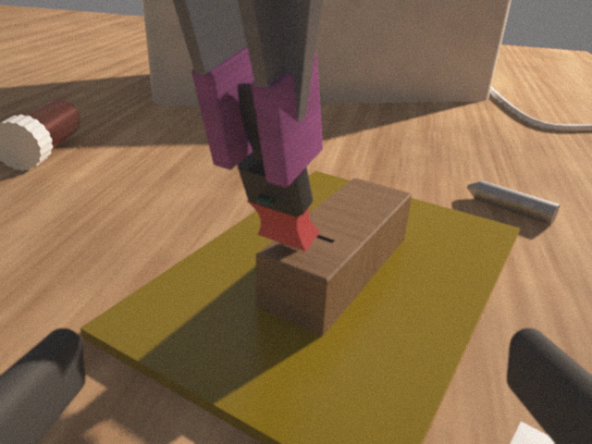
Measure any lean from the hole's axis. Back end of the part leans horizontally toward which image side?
Left
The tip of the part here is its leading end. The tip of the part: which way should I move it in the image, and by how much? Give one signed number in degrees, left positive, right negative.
10°
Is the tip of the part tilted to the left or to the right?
The tip is tilted to the right.
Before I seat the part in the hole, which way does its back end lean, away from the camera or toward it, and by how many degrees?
Toward the camera, by 17 degrees.
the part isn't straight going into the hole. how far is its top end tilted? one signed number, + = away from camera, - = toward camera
-17°
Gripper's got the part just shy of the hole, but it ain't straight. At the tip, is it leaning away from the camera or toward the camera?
Away
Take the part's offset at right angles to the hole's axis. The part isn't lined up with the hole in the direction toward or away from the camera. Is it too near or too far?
Too near
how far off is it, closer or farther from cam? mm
closer, 5.9 mm
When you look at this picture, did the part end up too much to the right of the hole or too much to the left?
left
